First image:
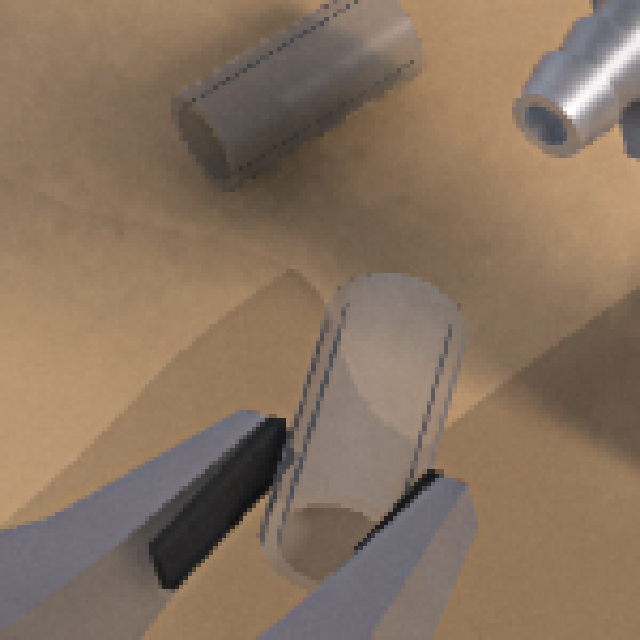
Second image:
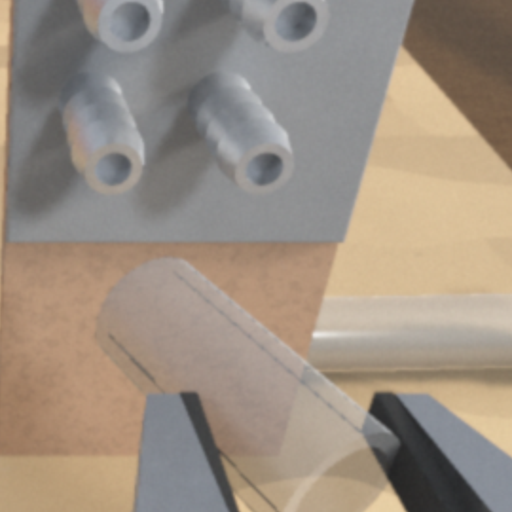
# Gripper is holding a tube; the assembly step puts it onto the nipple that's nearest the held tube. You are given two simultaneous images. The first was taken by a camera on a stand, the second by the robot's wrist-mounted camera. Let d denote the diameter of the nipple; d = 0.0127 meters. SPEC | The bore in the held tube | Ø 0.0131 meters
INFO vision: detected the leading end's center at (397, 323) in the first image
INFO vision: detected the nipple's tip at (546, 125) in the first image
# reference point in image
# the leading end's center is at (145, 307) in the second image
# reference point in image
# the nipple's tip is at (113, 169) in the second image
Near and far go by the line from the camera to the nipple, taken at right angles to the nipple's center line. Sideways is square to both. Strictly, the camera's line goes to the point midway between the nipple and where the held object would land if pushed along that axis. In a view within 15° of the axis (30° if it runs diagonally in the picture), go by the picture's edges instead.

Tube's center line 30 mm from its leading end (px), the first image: (344, 508)
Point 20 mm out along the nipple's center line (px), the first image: (450, 227)
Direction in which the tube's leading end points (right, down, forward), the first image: [0.06, -0.58, 0.82]
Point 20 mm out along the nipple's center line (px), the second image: (134, 231)
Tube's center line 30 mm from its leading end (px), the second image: (301, 455)
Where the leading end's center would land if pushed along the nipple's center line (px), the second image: (109, 195)
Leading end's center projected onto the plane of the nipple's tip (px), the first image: (552, 157)
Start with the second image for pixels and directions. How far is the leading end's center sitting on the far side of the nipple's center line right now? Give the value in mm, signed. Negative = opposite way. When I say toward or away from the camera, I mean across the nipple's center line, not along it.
5
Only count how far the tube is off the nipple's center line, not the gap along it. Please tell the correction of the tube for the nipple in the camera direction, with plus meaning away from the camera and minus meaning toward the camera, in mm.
-5 mm
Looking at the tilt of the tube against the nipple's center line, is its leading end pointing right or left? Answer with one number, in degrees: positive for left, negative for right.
23
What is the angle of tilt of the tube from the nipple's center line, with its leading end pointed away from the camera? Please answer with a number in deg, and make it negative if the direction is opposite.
-11
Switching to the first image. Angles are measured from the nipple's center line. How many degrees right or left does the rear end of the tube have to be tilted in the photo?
19° left.
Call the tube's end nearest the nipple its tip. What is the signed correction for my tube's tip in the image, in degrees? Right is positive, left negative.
19°
